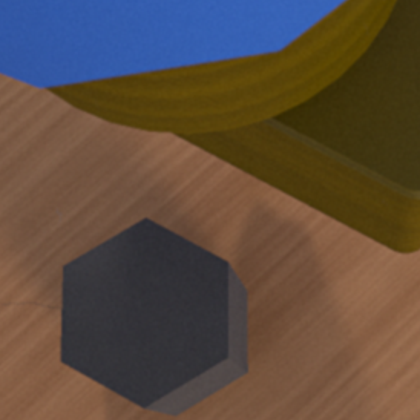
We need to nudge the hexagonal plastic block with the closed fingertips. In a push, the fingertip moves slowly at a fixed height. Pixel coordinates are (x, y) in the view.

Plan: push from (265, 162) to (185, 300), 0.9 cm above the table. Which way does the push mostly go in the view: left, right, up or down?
down

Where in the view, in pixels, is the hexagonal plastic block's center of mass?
(162, 323)

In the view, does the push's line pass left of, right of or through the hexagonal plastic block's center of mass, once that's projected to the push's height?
Through it

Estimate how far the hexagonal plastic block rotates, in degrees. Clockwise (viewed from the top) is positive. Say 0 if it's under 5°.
0
